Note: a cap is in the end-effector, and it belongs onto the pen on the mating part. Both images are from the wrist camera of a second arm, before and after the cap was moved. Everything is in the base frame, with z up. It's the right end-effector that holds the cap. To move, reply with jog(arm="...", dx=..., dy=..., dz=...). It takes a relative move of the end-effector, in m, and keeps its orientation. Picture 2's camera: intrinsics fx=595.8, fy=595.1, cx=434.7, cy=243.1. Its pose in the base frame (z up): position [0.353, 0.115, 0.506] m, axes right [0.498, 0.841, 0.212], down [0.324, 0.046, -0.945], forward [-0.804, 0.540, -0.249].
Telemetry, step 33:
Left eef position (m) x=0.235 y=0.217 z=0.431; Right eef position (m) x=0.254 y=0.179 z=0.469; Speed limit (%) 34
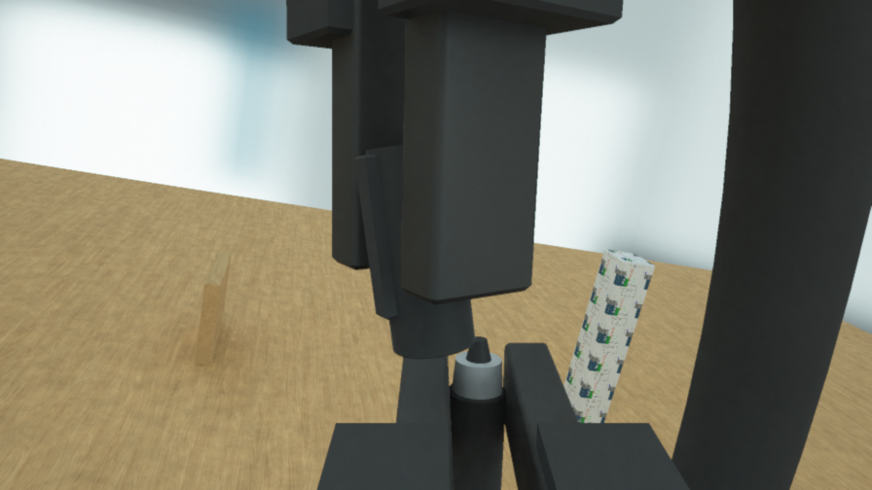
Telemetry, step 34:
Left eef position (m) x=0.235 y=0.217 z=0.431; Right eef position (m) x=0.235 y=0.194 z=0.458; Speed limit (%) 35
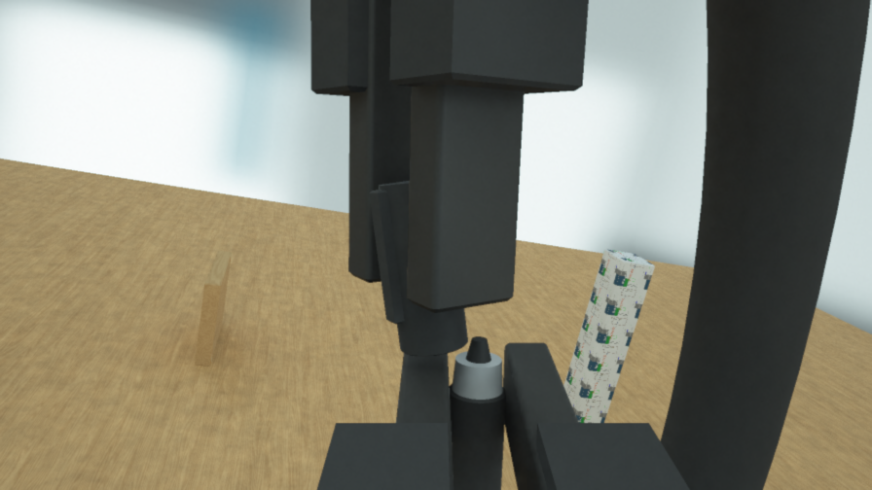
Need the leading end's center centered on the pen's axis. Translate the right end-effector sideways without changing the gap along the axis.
jog(arm="right", dx=-0.002, dy=0.015, dz=0.001)

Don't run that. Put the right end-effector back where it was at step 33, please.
jog(arm="right", dx=0.019, dy=-0.015, dz=0.011)
